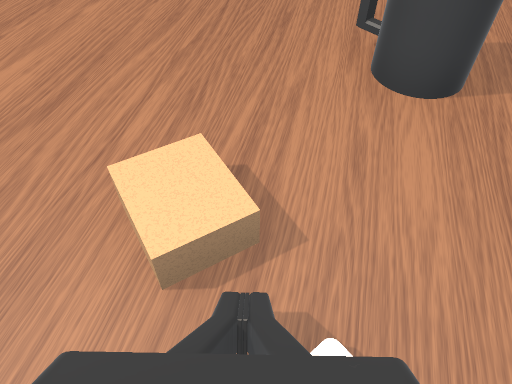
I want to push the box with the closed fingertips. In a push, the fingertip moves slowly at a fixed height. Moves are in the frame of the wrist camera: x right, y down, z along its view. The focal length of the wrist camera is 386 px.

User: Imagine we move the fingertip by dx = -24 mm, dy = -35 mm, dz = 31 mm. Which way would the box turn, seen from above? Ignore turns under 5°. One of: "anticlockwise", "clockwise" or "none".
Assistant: none

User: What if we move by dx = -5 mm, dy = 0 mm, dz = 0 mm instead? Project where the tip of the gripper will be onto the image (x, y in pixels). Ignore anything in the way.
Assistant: [233, 309]

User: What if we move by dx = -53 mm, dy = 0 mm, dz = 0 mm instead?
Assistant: [125, 309]
